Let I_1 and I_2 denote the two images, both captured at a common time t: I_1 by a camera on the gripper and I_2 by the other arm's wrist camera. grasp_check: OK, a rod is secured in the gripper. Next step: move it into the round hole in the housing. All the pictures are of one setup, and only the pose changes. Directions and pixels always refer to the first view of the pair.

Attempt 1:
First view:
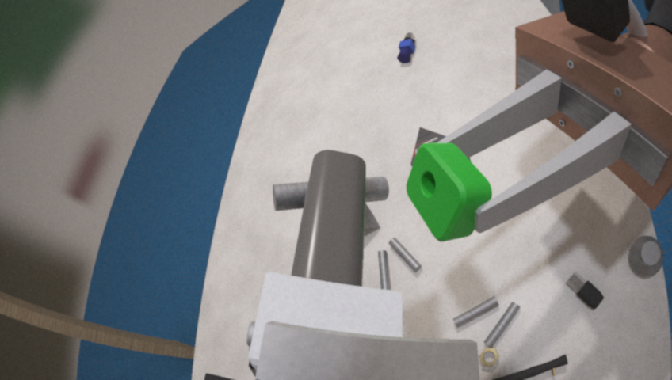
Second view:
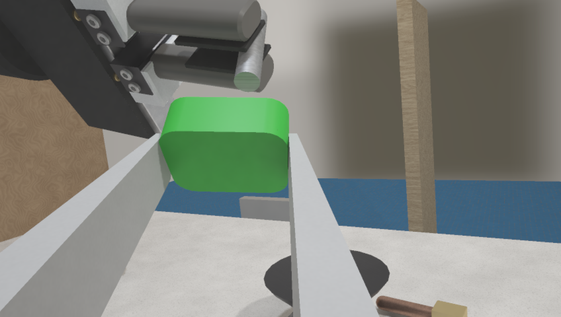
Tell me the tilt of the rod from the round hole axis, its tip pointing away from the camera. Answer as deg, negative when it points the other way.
-0.1
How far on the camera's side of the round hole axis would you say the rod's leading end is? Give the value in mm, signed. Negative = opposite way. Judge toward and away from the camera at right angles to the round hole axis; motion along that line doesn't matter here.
0
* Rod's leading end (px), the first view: [383, 188]
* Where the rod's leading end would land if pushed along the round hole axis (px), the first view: [427, 184]
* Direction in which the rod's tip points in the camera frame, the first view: [0.95, -0.08, 0.30]

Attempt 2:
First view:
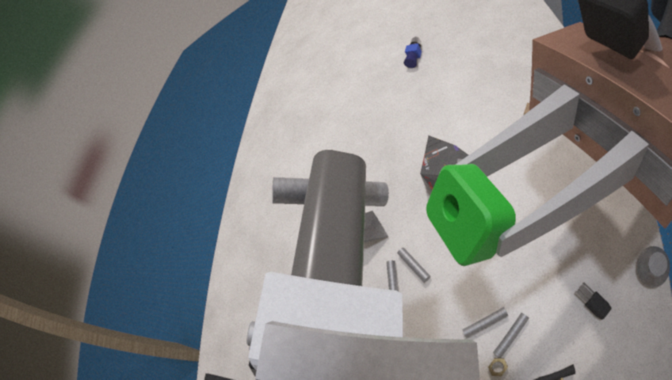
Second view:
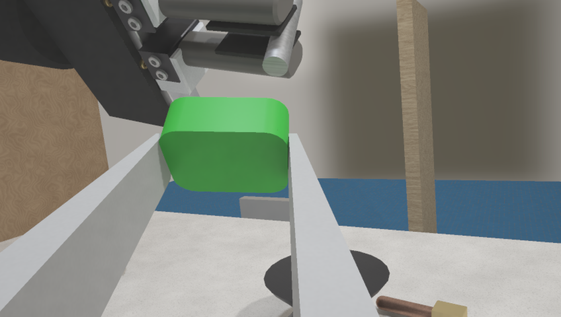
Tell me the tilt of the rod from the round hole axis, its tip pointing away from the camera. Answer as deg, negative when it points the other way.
-3.0
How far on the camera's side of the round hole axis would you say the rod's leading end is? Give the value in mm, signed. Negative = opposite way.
-5
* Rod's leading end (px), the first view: [383, 194]
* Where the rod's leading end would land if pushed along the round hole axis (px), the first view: [440, 188]
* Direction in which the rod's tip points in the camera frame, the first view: [0.97, 0.04, 0.24]

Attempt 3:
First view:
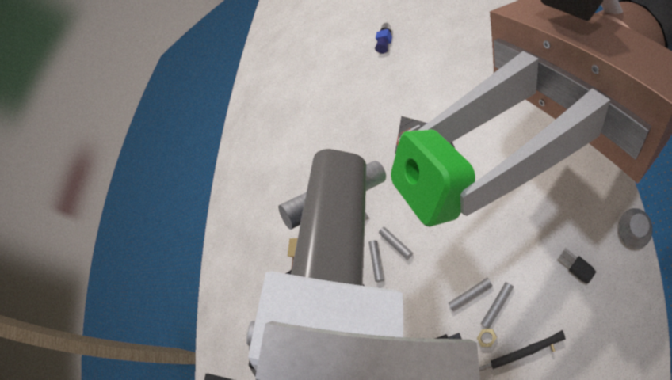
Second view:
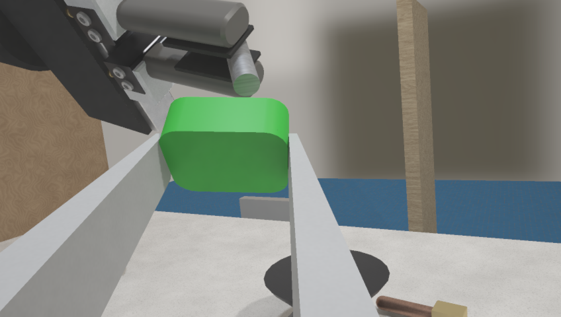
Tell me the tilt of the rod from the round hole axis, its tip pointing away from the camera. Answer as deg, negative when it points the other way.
7.6
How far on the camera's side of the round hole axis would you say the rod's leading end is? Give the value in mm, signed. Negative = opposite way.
1
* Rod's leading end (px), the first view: [378, 171]
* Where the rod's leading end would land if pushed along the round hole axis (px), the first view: [412, 166]
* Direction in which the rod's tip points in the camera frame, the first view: [0.81, -0.39, 0.44]

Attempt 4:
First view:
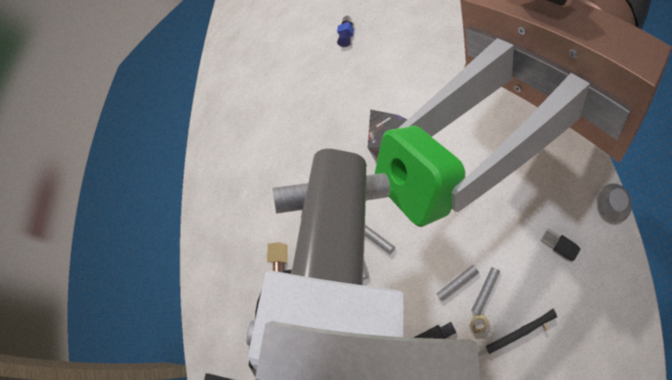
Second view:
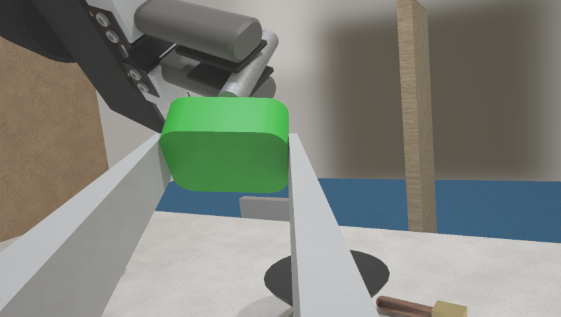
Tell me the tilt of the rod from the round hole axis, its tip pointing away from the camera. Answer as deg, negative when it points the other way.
-12.9
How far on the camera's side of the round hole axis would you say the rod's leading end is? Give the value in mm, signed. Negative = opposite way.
4
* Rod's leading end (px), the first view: [385, 185]
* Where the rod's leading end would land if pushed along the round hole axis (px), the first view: [405, 179]
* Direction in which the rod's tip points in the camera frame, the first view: [0.97, -0.13, 0.21]

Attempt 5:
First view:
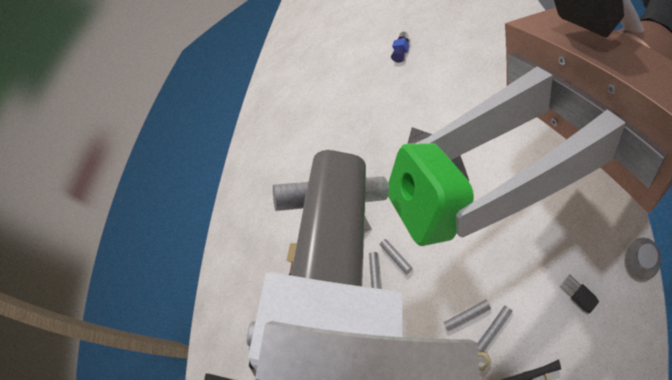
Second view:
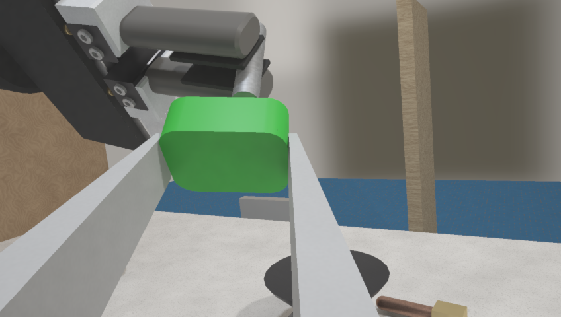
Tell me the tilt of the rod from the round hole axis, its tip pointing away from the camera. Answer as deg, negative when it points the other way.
0.0
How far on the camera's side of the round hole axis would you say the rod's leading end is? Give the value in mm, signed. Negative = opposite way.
0
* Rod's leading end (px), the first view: [383, 188]
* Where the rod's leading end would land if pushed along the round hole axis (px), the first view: [407, 186]
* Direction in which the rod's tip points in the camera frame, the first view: [0.95, -0.08, 0.30]
